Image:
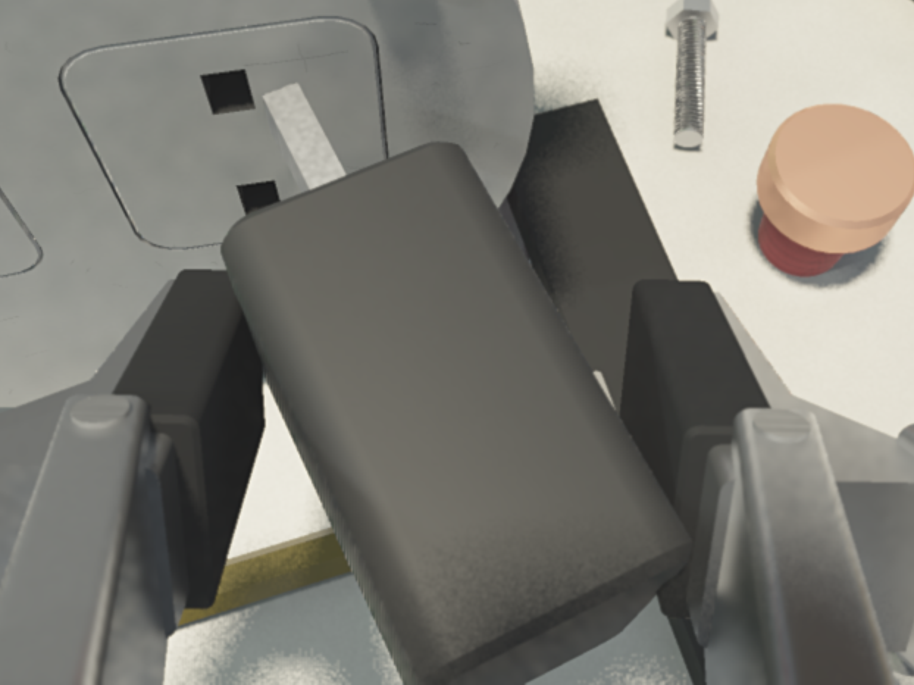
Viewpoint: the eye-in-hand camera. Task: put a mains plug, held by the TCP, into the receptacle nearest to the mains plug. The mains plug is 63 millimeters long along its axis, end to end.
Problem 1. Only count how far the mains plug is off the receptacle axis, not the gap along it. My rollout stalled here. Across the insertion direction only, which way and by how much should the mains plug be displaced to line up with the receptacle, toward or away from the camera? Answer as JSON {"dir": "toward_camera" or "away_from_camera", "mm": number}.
{"dir": "away_from_camera", "mm": 1.9}
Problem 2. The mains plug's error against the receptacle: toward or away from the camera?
Toward
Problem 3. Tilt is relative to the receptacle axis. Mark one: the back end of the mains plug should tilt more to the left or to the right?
left
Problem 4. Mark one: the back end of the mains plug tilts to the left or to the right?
right
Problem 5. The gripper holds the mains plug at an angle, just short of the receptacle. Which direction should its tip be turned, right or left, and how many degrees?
Right, 16 degrees
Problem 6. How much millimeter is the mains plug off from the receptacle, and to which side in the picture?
5.4 mm to the right
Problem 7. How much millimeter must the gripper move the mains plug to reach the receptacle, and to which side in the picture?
5.4 mm to the left
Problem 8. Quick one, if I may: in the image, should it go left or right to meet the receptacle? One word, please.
left
